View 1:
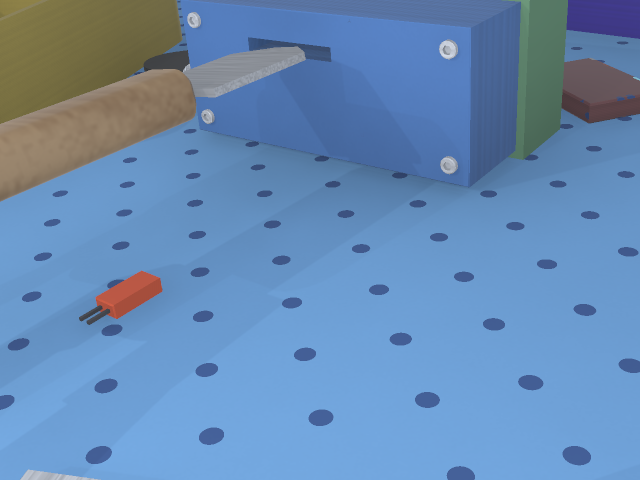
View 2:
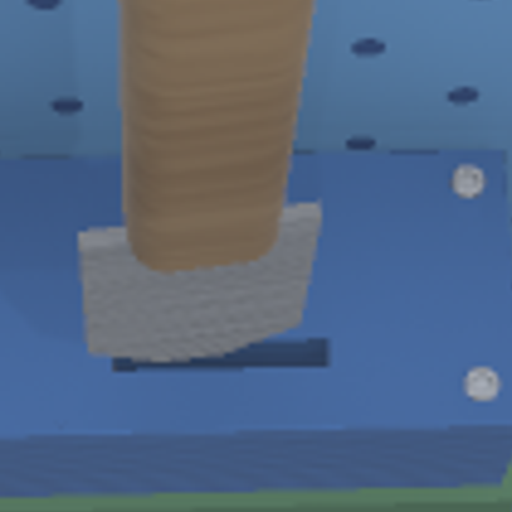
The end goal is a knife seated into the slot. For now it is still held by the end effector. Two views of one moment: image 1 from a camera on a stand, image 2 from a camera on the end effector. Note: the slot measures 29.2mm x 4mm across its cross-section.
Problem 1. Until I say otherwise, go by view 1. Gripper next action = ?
Swing the knife's rear end 3 degrees towards the camera, pivoting on its leading end. Turn it 8 degrees clockwise, as seen from its rear end. Shift the knife 4.0 mm away from the camera. Then slide it straight in.
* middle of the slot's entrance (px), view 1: (288, 49)
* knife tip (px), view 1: (286, 48)
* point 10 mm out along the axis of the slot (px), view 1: (265, 58)
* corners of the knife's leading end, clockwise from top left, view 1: (275, 47), (297, 46), (298, 50), (276, 51)
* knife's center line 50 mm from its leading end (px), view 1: (143, 105)
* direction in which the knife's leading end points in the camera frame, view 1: [0.64, -0.40, 0.66]
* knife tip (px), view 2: (192, 354)
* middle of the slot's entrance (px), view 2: (220, 354)
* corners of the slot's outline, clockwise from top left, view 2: (111, 343), (328, 338), (329, 366), (111, 371)
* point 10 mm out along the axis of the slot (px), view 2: (219, 327)
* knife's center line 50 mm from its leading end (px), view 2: (203, 183)
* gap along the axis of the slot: 4.9 mm
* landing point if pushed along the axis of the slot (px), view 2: (193, 367)
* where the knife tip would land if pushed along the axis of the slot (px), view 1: (298, 44)
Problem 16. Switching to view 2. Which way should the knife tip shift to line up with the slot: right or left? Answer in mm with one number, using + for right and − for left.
3.7
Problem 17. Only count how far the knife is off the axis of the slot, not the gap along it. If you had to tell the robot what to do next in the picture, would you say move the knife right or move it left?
I'd say move it right.
